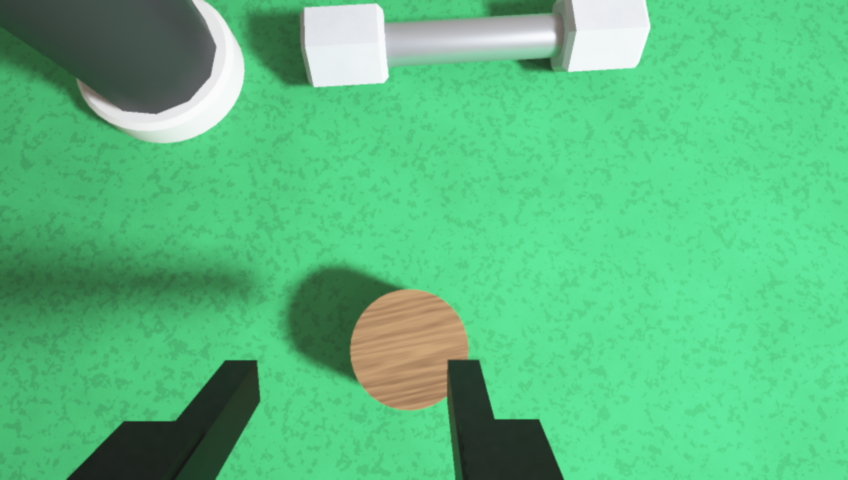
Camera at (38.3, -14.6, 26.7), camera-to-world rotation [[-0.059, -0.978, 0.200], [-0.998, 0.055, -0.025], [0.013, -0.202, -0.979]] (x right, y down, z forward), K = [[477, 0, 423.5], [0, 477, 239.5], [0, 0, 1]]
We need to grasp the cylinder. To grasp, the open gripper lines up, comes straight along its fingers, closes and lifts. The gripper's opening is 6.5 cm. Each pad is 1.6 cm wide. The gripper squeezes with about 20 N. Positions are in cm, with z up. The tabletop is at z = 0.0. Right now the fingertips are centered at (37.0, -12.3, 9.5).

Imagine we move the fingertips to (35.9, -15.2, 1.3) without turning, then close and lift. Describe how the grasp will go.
A finger hits the cylinder on the way in.

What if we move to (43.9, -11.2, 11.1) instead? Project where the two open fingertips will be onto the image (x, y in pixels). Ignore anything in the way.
(215, 176) and (405, 177)

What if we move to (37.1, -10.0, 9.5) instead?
(191, 382) and (380, 381)
